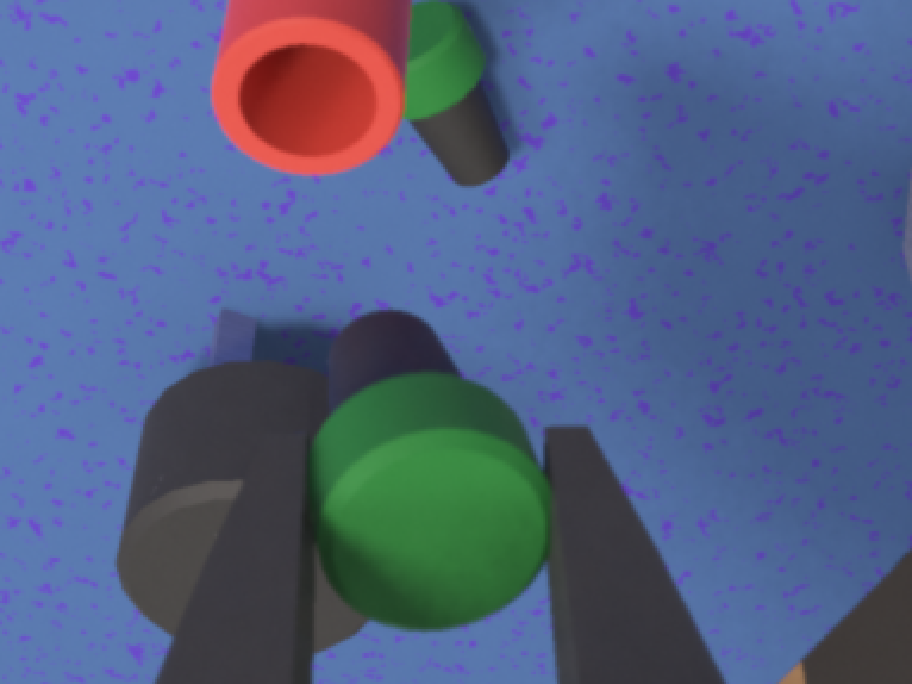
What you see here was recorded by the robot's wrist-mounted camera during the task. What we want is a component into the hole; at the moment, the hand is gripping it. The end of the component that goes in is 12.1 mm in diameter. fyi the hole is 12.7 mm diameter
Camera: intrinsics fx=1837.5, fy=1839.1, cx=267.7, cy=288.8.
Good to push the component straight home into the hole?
No. Tilt the component's tail end 9.4° left and 16.4° away from the camera, pivoting on its tip. Move the component 8.9 mm left and 6.1 mm towards the camera. Then slide it straight in.
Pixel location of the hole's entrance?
[307, 101]
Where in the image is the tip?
[385, 360]
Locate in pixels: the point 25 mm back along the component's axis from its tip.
[436, 532]
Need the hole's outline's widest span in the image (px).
140 px
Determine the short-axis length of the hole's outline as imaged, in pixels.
113 px
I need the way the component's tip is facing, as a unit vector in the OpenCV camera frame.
[-0.09, -0.44, 0.89]
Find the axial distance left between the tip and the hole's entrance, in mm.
26.1 mm
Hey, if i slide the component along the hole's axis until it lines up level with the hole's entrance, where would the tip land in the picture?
[398, 164]
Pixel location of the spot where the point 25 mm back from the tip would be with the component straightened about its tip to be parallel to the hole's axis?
[368, 603]
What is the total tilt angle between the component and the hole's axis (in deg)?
18.8°
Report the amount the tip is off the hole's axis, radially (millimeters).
10.7 mm
